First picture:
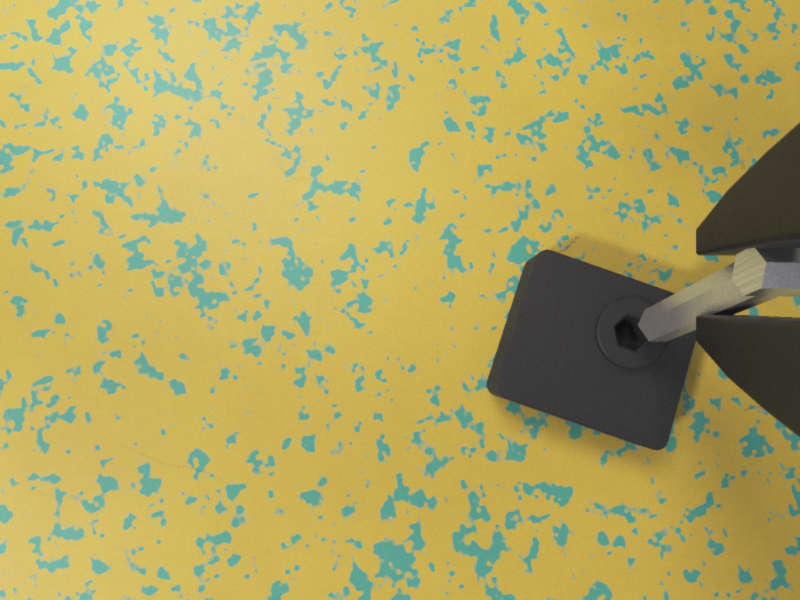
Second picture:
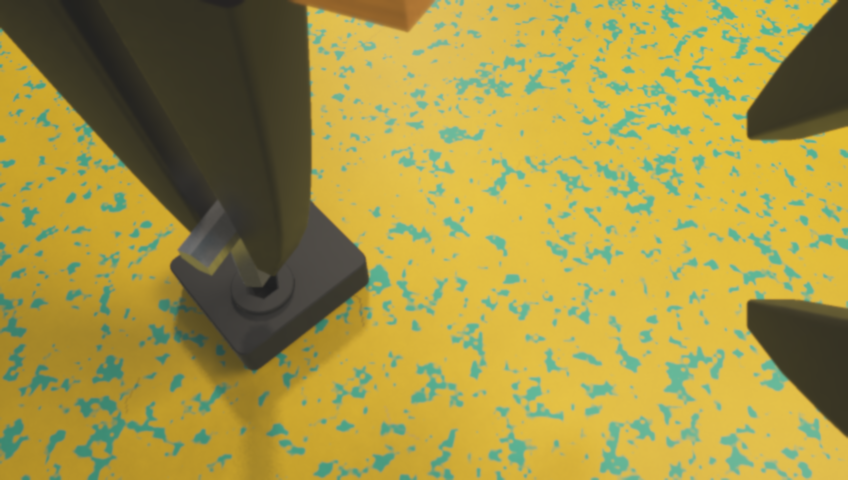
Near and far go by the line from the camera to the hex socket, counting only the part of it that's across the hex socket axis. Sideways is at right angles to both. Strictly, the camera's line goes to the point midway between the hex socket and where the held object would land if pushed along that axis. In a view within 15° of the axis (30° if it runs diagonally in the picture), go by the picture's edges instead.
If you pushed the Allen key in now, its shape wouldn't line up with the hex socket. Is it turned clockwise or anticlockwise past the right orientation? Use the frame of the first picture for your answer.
It's turned anticlockwise past it.
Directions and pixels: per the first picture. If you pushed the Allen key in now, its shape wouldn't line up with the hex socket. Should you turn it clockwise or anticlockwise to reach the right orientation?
Turn it clockwise.
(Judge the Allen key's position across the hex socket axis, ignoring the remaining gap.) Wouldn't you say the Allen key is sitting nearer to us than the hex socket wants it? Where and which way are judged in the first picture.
No
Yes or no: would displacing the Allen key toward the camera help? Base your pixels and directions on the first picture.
Yes
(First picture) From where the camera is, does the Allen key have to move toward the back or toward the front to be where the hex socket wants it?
front
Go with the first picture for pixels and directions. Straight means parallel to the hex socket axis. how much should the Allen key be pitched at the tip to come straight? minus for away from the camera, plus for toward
-4.7°
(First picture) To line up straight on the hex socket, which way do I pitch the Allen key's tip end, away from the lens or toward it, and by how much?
Away from the lens, 4.7°
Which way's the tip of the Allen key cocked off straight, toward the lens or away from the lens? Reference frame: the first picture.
Toward
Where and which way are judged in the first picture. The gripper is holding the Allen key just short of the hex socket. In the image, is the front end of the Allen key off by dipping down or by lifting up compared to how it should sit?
down
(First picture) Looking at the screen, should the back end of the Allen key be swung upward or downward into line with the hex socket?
downward
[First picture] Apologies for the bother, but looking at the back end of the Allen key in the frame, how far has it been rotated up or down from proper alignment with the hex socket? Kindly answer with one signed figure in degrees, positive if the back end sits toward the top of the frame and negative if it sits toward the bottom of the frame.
+9.3°
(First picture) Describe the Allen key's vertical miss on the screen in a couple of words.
Too far up
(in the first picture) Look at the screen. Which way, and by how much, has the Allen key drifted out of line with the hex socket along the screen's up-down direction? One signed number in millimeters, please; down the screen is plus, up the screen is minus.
-1.0 mm
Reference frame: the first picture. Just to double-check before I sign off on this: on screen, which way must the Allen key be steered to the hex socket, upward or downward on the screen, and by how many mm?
Downward, 1.0 mm
